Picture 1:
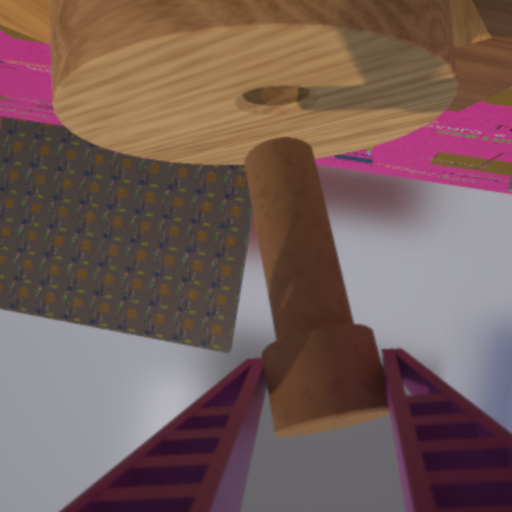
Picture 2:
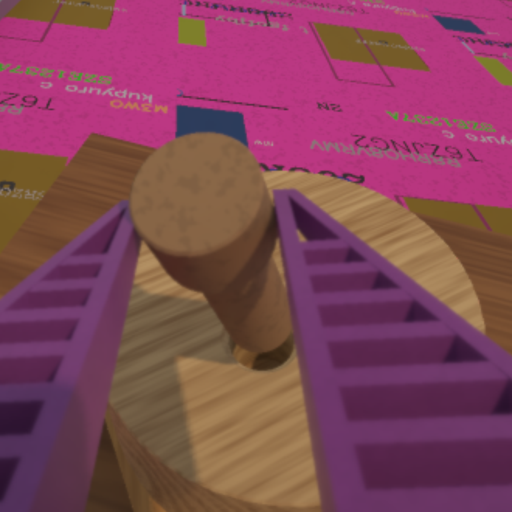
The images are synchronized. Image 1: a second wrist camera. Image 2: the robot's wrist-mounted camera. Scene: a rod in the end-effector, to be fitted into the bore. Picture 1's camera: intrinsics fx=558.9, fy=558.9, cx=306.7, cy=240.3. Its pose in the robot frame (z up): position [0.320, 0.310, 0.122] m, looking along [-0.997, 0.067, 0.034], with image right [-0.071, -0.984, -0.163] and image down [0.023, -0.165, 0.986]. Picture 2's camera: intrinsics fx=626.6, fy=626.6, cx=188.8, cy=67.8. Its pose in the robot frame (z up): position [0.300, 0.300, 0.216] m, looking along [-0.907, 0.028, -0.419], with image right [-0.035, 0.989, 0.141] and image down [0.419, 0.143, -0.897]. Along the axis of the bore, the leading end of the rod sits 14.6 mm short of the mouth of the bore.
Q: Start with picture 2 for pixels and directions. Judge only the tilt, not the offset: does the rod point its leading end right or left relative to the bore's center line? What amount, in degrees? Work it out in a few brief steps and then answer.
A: Leading end at (259, 317)
50 mm back along its center line: (206, 213)
If it were straight, that would be at (245, 141)
The difference has a component of 42.1 px left
At about 5.72 px/mm, that's 42.1 / 5.72 = 7.4 mm
Its tail end leans asin(7.4 / 50) = 9° that way, so its leading end points right
So: 9° right
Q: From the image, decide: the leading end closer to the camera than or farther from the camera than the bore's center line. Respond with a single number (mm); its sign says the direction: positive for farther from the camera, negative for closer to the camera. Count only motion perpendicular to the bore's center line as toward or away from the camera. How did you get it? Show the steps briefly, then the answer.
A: Picture 2: leading end at (259, 317), bore at (261, 335)
Picture 1: leading end at (278, 155), bore at (277, 101)
Let g be the gap along the axis, d the offset away from picture 2's camera, and s the offset to the right in picture 2
s ≈ 0.0 mm
In picture 2 it looks 3.8 mm out along the axis: 0.58 g + 0.81 d = 3.8
In picture 1 it looks 11.8 mm out along the axis: 0.94 g + 0.34 d + 0.04 s = 11.8
Solving: g = 14.7 mm, d = -5.8 mm
So: -5.8
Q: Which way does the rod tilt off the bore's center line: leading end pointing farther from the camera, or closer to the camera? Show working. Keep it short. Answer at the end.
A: Leading end at (259, 317)
50 mm back along its center line: (206, 213)
If it were straight, that would be at (245, 141)
The difference has a component of 56.4 px closer to the camera
At about 3.81 px/mm, that's 56.4 / 3.81 = 14.8 mm
Its tail end leans asin(14.8 / 50) = 17° that way, so its leading end points farther from the camera
So: farther
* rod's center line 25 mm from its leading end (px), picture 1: (299, 257)
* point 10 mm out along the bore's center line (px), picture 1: (280, 142)
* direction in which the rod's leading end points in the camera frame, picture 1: [-0.20, -0.90, 0.40]
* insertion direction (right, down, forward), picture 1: [-0.08, -0.99, 0.10]
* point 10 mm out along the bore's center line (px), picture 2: (258, 309)
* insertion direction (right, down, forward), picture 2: [0.11, 0.85, 0.51]
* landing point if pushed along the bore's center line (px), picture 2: (262, 357)
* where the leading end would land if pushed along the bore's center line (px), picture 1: (273, 92)
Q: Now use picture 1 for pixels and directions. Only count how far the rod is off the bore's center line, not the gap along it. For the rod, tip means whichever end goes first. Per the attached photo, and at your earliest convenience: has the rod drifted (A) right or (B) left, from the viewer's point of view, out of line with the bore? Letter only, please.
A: B
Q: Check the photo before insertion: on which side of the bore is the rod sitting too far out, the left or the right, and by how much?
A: The left, 0.6 mm
